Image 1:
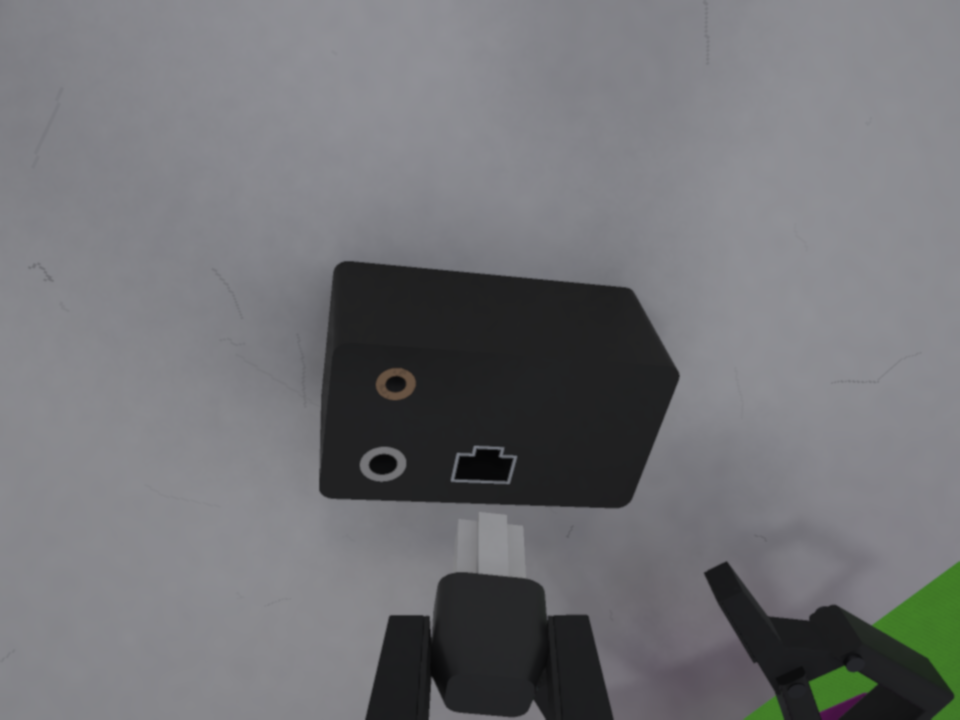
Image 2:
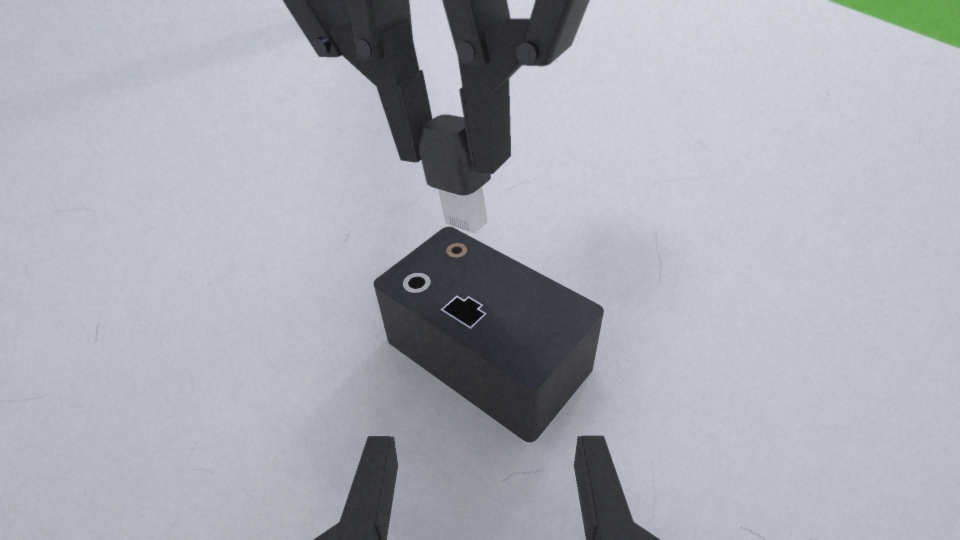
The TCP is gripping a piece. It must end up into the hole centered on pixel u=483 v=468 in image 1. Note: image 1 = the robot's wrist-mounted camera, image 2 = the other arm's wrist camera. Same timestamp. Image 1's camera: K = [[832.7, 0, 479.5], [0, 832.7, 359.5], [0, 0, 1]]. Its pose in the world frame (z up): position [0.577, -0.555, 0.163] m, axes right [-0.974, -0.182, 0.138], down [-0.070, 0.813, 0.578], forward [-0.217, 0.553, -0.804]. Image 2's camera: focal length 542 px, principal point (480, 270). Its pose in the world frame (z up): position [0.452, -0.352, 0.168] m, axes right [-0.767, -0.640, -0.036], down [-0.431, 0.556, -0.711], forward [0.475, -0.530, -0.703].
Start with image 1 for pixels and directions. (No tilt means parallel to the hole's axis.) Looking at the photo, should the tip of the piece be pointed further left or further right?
It should be pointed further left.
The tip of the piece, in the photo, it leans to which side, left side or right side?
right
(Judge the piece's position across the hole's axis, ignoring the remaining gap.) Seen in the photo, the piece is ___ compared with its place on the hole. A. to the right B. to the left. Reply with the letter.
B
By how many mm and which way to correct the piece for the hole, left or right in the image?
2 mm right
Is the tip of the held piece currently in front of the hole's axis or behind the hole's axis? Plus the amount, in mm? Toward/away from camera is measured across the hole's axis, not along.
in front, 11 mm
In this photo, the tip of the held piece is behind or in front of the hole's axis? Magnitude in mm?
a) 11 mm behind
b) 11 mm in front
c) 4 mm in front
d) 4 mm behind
b
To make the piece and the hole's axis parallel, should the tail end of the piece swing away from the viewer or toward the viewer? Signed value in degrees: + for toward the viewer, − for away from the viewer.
-4
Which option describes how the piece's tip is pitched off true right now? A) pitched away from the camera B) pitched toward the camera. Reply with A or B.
A
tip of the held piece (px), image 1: (488, 534)
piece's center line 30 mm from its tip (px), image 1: (489, 678)
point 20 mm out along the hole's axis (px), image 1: (498, 538)
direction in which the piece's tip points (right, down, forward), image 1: [0.00, -0.55, 0.84]
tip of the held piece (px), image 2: (466, 223)
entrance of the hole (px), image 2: (463, 311)
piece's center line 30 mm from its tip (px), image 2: (449, 133)
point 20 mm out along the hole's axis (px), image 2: (459, 268)
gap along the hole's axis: 29 mm
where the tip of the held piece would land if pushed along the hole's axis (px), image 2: (471, 287)
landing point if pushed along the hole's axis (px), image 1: (468, 432)
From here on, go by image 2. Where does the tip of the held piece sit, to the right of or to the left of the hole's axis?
right
